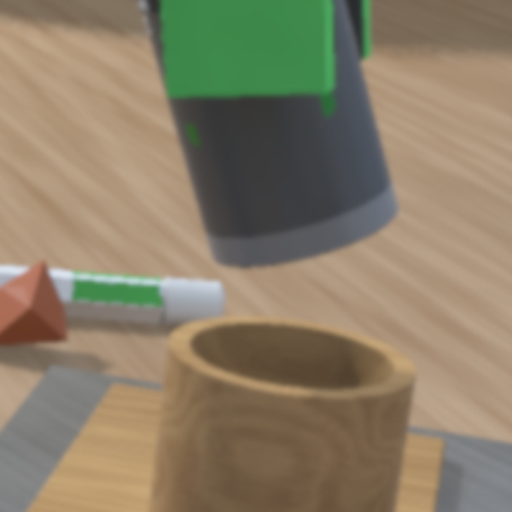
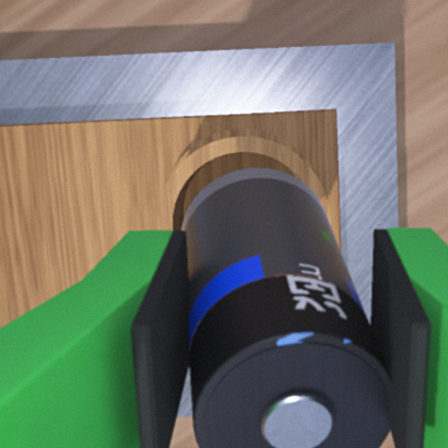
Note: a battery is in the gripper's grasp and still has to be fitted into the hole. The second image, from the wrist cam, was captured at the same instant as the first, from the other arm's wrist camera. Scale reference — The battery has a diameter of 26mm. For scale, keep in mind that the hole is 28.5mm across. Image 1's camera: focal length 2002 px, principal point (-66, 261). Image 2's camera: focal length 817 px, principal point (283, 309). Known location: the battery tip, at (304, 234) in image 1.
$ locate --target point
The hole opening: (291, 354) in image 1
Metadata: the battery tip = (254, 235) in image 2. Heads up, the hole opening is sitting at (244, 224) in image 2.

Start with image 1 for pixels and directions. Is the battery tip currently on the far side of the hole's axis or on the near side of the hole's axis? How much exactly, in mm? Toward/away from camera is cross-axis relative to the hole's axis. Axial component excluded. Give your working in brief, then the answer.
Tip at (304, 234), hole at (291, 354)
Gap along the axis ≈ 17.9 mm
Pushed straight in, it lands at (288, 358)
Its miss has a component of 3.9 px to the near side
Scale that way ≈ 2.18 px/mm
Offset = 3.9 / 2.18 = 1.8 mm
Answer: Near side, 1.8 mm
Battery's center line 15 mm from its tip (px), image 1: (276, 130)
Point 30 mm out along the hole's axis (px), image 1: (319, 145)
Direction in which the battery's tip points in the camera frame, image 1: [0.30, 0.93, 0.23]
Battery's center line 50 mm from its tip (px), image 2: (296, 419)
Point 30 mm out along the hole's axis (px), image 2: (245, 243)
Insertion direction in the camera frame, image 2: [-0.05, -0.20, 0.98]
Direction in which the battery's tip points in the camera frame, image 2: [-0.13, -0.54, 0.83]
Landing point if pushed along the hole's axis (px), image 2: (253, 225)
